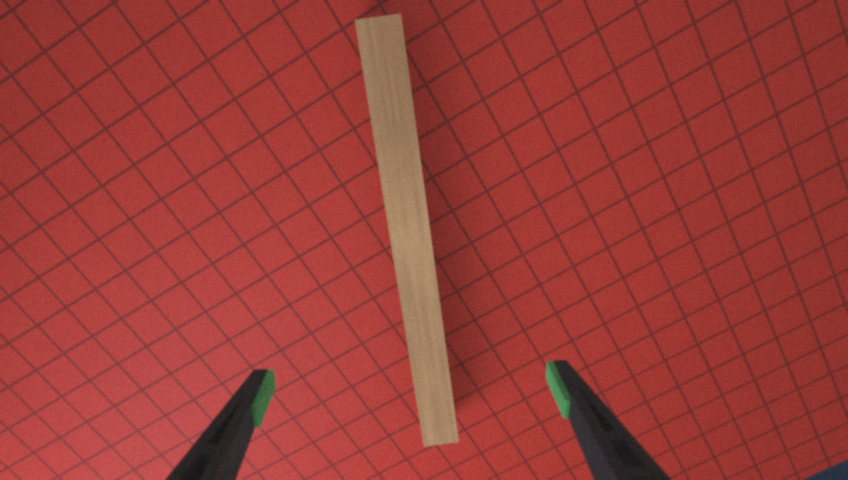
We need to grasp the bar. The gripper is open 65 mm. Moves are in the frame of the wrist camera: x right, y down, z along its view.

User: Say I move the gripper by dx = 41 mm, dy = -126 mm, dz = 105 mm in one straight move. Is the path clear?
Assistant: Yes
